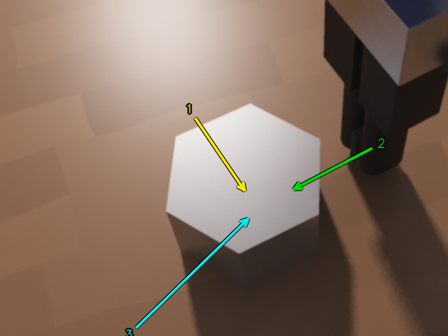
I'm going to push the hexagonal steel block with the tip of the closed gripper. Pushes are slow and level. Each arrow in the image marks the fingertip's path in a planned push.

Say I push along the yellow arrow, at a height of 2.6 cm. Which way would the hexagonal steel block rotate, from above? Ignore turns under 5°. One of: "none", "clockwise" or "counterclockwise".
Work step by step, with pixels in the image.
The push goes from (195, 118) to (244, 190).
In the image, it goes mostly down.
The center of mass is at (248, 197). Projected to the push's height, it's at (247, 193).
The push's line passes through the center of mass.
Pushing down, through the center of mass, slides it with almost no turn.
Answer: none
